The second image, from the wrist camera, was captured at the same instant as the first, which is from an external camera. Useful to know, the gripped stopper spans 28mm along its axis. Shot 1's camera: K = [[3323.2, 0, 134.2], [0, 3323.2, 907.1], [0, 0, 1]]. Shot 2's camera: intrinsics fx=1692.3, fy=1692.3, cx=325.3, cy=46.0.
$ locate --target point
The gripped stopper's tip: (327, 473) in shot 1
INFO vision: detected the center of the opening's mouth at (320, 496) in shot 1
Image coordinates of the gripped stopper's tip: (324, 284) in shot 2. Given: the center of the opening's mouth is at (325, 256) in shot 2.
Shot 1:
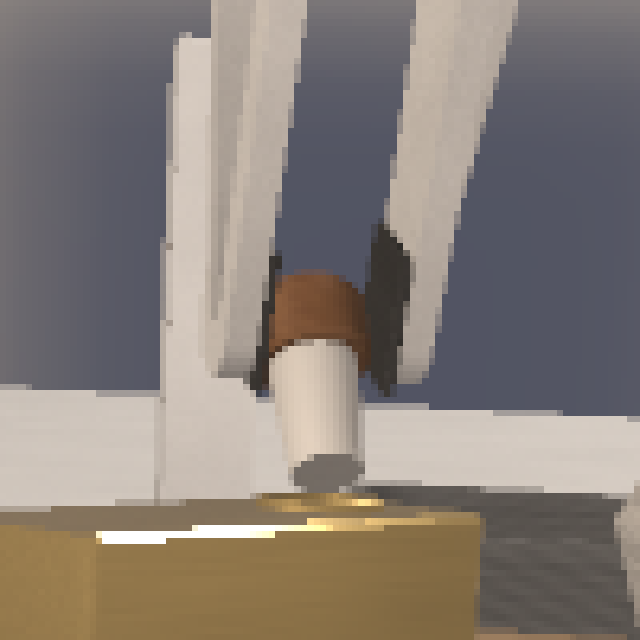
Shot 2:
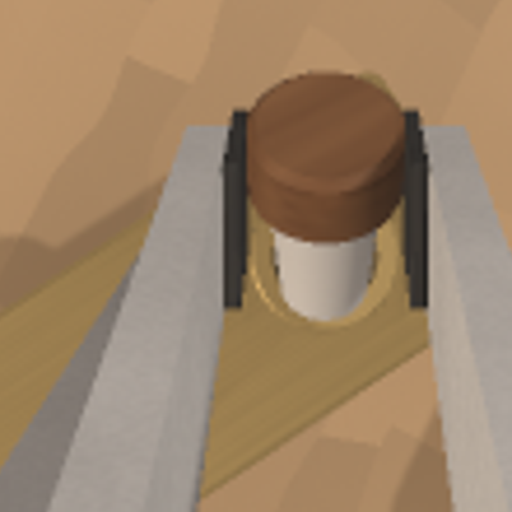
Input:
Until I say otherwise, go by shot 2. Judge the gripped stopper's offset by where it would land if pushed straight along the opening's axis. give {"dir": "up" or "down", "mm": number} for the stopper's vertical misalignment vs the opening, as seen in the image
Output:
{"dir": "down", "mm": 3}
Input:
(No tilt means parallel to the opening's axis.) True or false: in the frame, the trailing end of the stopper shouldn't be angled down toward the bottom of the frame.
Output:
False
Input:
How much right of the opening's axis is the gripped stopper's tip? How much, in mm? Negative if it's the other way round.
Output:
0
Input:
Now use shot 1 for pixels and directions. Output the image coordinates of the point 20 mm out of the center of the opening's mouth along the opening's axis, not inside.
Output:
(328, 346)
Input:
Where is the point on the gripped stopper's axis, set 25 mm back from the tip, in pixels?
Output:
(306, 320)
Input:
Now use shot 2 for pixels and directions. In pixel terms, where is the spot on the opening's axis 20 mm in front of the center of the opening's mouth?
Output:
(325, 260)
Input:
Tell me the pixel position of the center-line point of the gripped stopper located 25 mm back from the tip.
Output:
(326, 141)
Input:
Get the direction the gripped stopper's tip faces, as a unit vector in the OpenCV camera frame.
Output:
[-0.01, 0.70, 0.72]
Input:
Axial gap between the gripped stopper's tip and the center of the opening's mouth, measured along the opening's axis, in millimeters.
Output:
3 mm
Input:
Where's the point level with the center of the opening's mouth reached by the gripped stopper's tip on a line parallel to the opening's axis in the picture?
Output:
(324, 283)
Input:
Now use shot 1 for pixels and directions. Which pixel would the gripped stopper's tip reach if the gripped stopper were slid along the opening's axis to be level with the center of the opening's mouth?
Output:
(326, 499)
